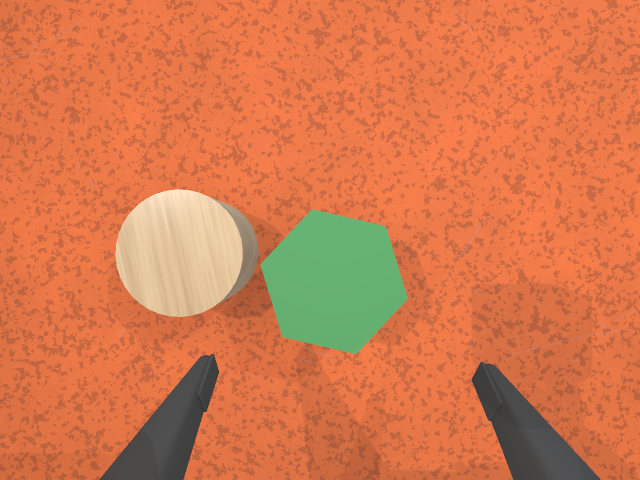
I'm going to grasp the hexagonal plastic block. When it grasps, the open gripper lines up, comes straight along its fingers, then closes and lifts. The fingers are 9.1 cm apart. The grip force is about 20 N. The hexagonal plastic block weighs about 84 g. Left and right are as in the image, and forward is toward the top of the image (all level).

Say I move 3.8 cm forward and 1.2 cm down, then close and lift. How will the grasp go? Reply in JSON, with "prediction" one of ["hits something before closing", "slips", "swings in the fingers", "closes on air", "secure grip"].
{"prediction": "secure grip"}
